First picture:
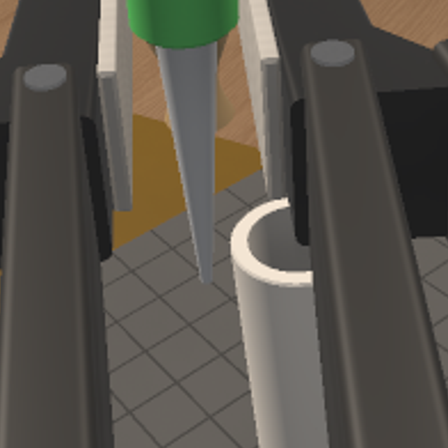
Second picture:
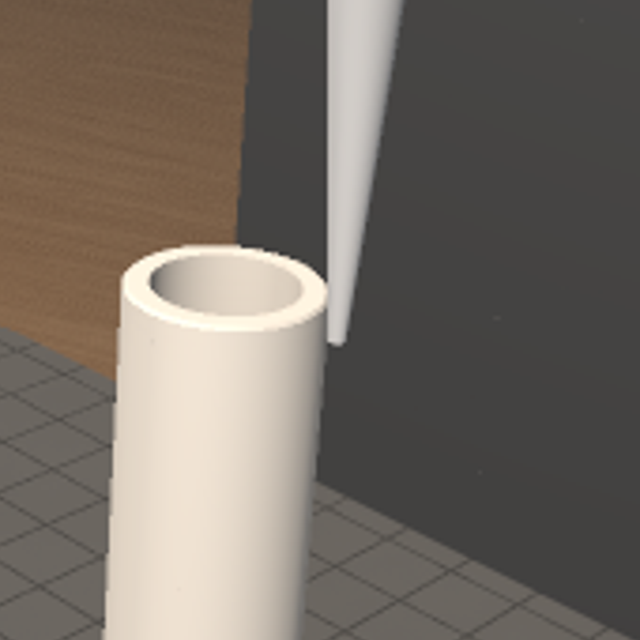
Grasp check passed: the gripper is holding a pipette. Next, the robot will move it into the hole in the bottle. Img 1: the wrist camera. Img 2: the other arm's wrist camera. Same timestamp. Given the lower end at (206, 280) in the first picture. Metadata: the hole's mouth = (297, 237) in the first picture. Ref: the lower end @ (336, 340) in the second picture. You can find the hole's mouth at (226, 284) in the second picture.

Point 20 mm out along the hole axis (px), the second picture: (237, 113)
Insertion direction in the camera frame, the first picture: [0.15, 0.90, 0.41]

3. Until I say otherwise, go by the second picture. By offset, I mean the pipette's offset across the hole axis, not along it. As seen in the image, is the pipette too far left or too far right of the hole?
Too far right

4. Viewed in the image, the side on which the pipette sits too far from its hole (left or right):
Right
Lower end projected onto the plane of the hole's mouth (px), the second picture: (336, 342)
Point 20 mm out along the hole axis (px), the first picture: (286, 139)
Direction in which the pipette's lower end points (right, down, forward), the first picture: [0.10, 0.90, 0.43]

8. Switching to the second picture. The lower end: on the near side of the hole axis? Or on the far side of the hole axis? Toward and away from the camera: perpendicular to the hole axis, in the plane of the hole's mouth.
Near side

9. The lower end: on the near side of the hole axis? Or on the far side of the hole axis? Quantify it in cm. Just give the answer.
Near side, 1.31 cm
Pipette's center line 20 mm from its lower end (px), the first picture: (198, 181)
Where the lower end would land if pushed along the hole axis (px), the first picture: (206, 281)

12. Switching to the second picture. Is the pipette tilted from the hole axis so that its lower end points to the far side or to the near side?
Near side
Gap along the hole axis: 0.02 cm
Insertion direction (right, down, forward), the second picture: [-0.06, 0.95, 0.30]
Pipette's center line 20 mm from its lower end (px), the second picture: (352, 157)

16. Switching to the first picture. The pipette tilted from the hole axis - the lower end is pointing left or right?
Left

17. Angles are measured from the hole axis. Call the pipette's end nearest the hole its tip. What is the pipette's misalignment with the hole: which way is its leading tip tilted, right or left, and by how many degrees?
Left, 3 degrees
